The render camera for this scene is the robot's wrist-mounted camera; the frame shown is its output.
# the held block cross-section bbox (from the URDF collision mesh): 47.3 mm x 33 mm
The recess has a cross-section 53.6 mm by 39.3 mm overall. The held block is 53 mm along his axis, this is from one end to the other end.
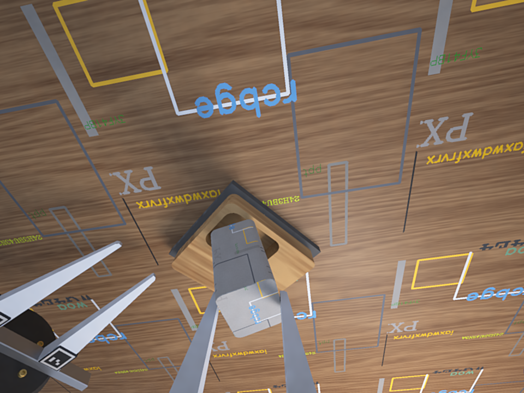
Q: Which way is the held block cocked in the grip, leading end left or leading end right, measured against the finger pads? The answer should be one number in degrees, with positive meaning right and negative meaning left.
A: -15
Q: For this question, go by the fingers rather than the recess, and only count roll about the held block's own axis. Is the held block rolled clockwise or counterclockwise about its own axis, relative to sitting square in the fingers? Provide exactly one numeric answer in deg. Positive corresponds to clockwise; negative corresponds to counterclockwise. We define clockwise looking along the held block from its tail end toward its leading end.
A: -11
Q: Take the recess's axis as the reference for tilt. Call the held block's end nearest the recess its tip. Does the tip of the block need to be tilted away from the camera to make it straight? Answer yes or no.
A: yes
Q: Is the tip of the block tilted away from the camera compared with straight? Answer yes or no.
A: no
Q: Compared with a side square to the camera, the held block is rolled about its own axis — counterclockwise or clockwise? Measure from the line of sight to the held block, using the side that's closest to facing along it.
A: Counterclockwise
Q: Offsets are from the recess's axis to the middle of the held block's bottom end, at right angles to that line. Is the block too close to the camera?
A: Yes.
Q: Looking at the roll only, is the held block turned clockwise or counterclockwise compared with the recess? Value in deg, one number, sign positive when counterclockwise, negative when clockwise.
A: -37
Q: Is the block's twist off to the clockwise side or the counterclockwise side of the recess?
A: clockwise
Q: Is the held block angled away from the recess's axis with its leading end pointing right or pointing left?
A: Left
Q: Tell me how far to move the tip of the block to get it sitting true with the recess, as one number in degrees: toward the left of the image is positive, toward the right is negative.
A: -15°
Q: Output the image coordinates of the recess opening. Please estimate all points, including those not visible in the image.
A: (242, 243)
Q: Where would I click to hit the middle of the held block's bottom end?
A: (239, 246)
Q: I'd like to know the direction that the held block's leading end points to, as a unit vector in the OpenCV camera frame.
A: [-0.25, -0.50, 0.83]
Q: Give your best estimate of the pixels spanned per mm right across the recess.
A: 1.2
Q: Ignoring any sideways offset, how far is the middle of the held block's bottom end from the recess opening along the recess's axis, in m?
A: 0.0061 m
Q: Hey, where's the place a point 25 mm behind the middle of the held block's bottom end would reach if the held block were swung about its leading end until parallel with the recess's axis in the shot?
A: (235, 271)
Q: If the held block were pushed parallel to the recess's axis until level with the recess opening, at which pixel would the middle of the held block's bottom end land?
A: (240, 241)
